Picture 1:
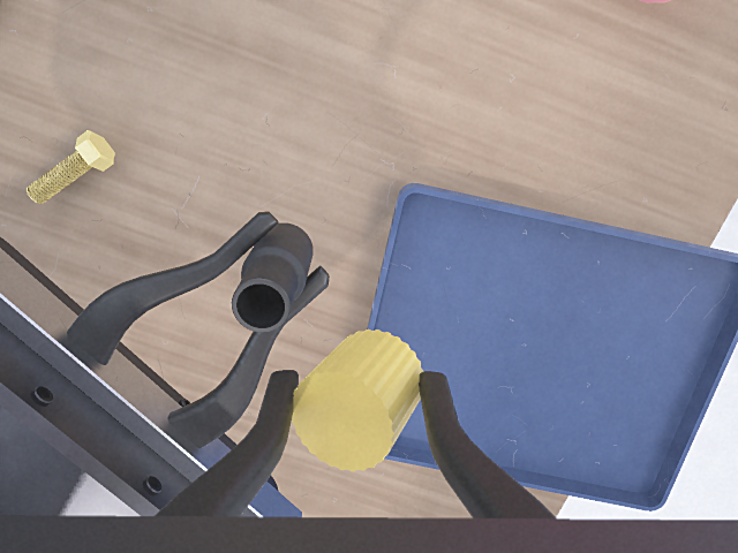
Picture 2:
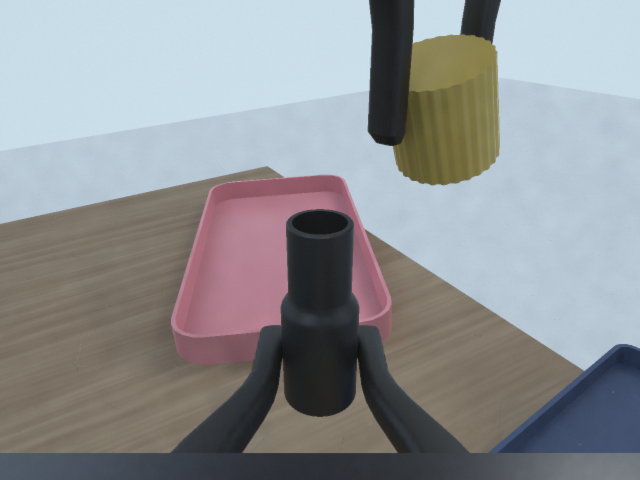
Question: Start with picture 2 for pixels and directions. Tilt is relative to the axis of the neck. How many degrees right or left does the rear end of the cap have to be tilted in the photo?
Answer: 13° right.
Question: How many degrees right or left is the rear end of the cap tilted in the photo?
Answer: 13° left.
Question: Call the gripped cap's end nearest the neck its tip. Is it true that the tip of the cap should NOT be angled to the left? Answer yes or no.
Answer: no
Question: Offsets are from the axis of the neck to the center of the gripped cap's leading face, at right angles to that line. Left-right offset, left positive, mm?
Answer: -23.4 mm
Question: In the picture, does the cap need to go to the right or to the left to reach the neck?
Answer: It needs to go to the left.
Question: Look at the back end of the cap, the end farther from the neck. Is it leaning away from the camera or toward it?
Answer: Toward it
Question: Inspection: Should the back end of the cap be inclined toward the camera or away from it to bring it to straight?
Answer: The back end should be inclined 18° away from the camera.
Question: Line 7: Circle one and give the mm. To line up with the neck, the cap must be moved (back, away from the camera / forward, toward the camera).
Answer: Forward, toward the camera, 15.1 mm
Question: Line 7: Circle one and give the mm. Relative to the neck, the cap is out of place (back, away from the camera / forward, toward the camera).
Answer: Back, away from the camera, 15.1 mm
